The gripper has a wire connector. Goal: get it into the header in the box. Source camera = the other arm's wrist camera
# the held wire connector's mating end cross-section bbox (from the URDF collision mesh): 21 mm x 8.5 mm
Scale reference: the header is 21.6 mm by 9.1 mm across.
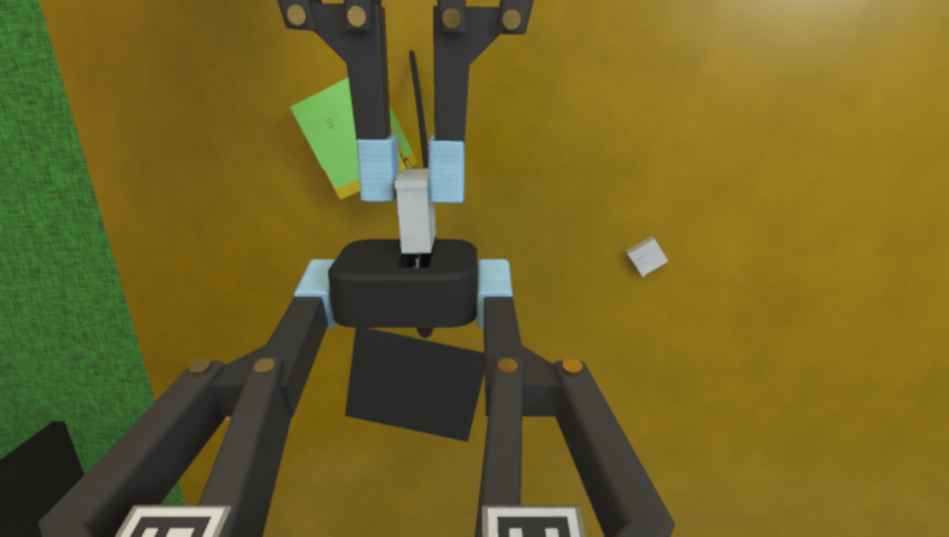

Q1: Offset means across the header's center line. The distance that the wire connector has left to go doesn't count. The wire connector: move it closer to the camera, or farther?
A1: Closer

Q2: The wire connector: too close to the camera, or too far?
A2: Too far

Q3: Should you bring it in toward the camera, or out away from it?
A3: In toward the camera

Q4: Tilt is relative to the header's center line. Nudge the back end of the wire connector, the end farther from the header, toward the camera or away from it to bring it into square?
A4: Toward the camera

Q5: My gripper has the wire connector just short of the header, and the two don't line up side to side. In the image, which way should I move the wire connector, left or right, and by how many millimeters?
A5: Left, 1.1 mm

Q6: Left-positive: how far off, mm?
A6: -1.1 mm
